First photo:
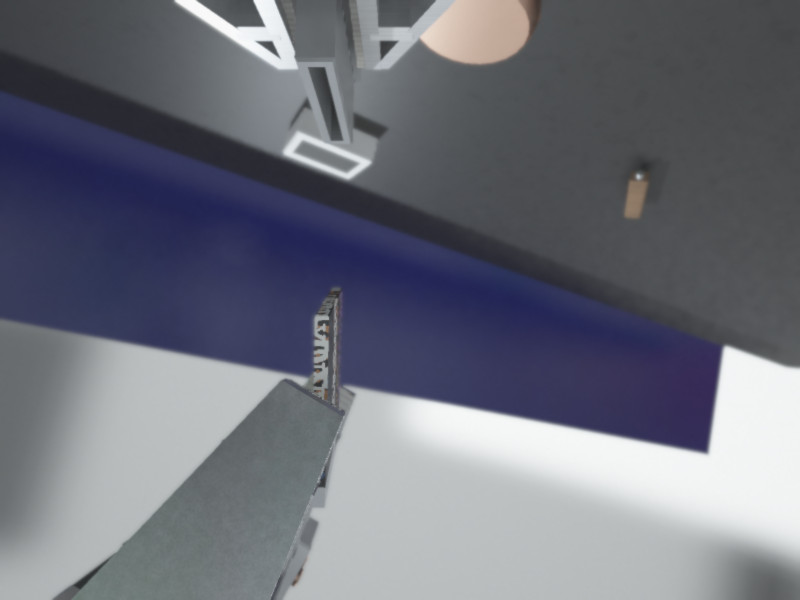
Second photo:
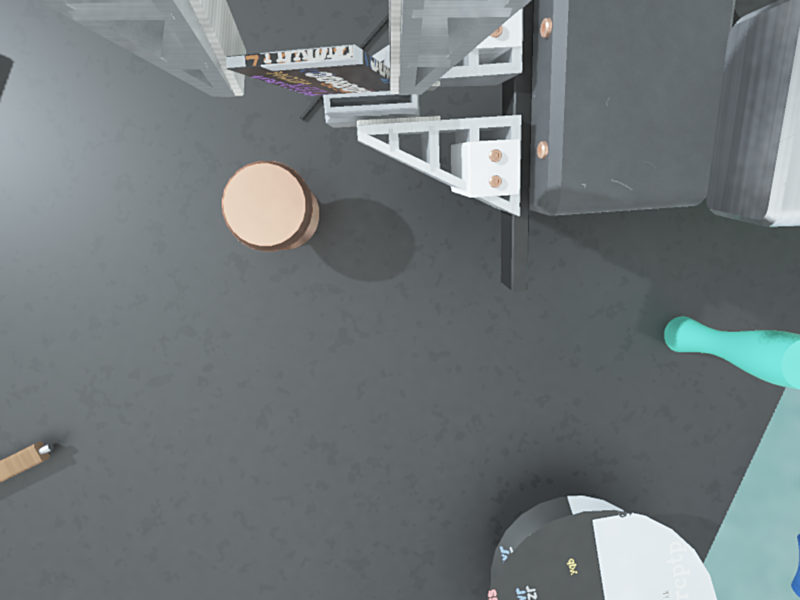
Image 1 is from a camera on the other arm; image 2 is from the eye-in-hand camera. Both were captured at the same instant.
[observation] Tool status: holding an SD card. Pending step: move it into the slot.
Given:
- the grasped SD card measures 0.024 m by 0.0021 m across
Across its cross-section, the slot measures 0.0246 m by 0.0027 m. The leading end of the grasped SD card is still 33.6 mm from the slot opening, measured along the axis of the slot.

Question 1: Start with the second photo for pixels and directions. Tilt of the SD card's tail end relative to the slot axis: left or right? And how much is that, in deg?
Left, 18.7°
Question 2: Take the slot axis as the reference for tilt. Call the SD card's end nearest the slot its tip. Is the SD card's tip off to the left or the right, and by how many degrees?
The right, 18.7°
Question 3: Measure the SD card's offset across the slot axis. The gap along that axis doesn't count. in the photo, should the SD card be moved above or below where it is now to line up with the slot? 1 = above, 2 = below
1
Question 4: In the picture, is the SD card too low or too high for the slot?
It's too low in the picture.
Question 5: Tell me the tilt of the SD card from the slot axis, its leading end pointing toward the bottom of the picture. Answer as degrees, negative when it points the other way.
+1.5
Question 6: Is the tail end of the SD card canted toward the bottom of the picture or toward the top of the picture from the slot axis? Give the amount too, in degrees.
Up, 1.5°
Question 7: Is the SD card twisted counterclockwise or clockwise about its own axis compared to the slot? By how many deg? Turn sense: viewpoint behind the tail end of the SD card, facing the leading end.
Clockwise, 2.5°
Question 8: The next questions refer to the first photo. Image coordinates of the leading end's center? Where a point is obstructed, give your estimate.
(330, 299)
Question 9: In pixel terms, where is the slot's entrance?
(328, 109)
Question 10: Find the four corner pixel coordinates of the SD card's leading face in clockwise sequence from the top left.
(331, 287), (342, 287), (329, 315), (314, 315)
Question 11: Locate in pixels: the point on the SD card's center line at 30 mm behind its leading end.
(327, 458)
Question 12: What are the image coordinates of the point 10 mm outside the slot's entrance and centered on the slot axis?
(326, 163)
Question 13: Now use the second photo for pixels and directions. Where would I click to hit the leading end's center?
(357, 88)
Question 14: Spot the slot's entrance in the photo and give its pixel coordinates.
(371, 100)
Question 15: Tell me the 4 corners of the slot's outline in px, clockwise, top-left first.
(329, 97), (412, 93), (412, 102), (330, 107)
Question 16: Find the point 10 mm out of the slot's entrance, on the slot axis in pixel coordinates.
(370, 96)
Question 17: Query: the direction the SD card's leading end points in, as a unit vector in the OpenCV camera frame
[0.29, -0.24, 0.93]
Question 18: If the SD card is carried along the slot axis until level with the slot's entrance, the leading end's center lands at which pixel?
(362, 103)
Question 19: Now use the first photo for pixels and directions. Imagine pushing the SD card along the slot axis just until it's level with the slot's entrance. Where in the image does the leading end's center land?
(335, 117)
